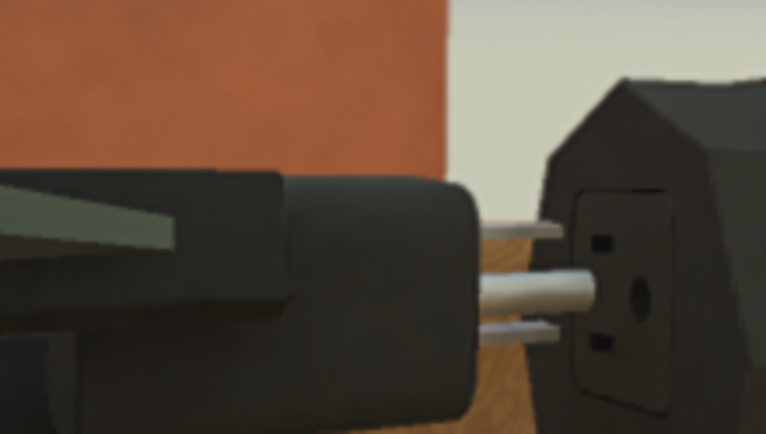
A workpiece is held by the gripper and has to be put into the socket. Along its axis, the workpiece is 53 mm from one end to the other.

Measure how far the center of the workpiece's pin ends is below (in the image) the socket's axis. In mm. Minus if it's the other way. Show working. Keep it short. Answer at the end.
Tip at [570, 284], socket at [619, 296]
Gap along the axis ≈ 6.6 mm
Pushed straight in, it lands at [619, 282]
Its miss has a component of 14.4 px up in the image
Scale that way ≈ 8.01 px/mm
Offset = 14.4 / 8.01 = 1.8 mm
So: -1.8
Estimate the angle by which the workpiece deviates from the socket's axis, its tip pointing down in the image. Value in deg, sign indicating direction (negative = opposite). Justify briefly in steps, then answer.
Tip at [570, 284]
30 mm back along its center line: [310, 297]
If it were straight, that would be at [310, 297]
The difference has a component of 0.0 px down in the image
At about 9.23 px/mm, that's 0.0 / 9.23 = 0.0 mm
Its rear end leans asin(0.0 / 30) = 0° that way
So: 0
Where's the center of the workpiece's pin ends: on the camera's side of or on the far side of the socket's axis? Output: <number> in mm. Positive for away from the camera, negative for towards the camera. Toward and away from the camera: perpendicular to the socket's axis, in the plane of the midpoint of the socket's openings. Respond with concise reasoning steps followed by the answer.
Tip at [570, 284], socket at [619, 296]
Gap along the axis ≈ 6.6 mm
Pushed straight in, it lands at [619, 282]
Its miss has a component of 0.8 px towards the camera
Scale that way ≈ 3.45 px/mm
Offset = 0.8 / 3.45 = 0.2 mm
So: -0.2
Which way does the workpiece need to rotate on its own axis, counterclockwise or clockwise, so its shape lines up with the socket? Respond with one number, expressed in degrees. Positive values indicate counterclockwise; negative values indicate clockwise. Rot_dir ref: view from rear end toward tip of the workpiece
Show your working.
Across its tip, its midline runs from [568, 342] to [572, 226]
Matched to the socket, that would run from [569, 342] to [570, 226]
So it's rolled about 3° clockwise
So: 3
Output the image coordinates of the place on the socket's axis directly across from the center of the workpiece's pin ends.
[569, 299]
